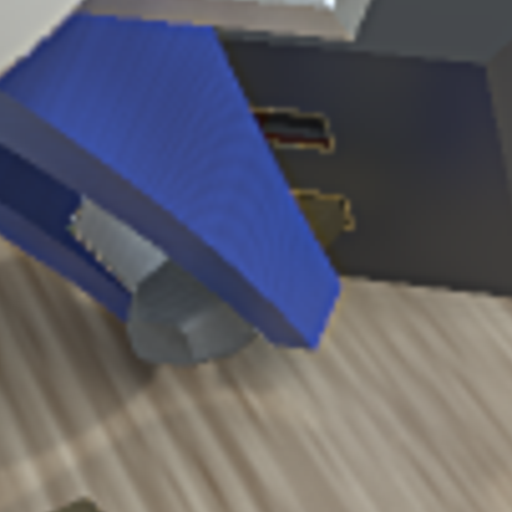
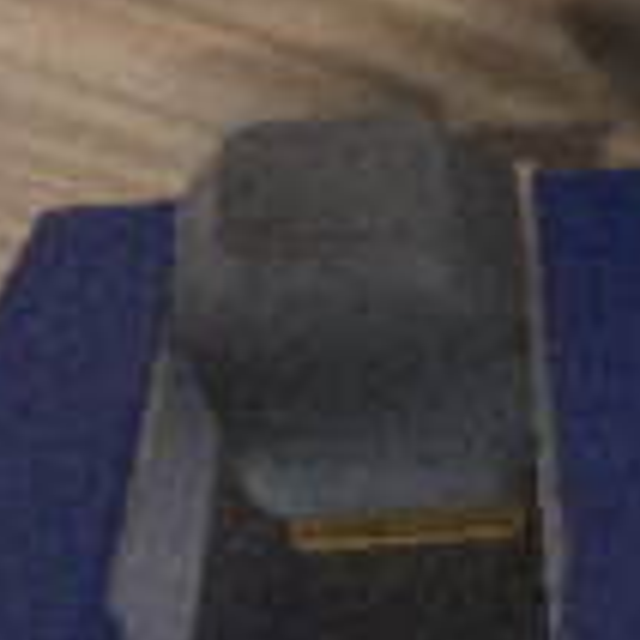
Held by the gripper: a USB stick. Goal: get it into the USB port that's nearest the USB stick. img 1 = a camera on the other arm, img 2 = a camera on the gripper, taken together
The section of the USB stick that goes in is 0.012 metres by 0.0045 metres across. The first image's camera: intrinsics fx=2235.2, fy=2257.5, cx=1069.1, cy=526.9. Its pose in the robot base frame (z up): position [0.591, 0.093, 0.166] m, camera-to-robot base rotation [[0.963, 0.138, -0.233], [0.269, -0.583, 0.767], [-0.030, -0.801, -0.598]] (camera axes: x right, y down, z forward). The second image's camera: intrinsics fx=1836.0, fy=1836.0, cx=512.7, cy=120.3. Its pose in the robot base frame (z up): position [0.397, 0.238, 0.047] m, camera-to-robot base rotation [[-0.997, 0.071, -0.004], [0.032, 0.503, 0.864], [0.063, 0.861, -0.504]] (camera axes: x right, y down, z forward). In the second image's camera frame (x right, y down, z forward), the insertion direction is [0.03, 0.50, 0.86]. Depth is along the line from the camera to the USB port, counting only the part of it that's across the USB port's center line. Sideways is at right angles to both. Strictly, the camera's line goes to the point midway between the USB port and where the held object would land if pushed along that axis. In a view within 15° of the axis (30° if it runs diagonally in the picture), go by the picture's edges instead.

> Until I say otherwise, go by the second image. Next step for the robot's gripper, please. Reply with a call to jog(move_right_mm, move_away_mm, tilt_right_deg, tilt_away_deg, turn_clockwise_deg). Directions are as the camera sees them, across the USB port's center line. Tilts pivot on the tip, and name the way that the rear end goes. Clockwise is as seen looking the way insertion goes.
jog(0.0, 0.0, 0, 0, 0)
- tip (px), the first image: (308, 209)
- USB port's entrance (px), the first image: (309, 209)
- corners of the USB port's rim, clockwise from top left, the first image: (268, 190), (343, 198), (350, 228), (276, 219)
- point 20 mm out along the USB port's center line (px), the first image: (232, 278)
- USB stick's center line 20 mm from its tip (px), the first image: (231, 279)
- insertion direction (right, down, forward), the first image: [0.27, -0.58, 0.77]
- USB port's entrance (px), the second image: (406, 493)
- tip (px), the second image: (407, 493)
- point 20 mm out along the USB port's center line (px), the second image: (372, 355)
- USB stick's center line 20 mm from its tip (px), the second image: (373, 354)
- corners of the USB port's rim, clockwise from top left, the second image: (299, 461), (511, 446), (516, 526), (299, 542)
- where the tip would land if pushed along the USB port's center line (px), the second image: (407, 494)
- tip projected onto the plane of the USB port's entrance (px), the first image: (309, 208)
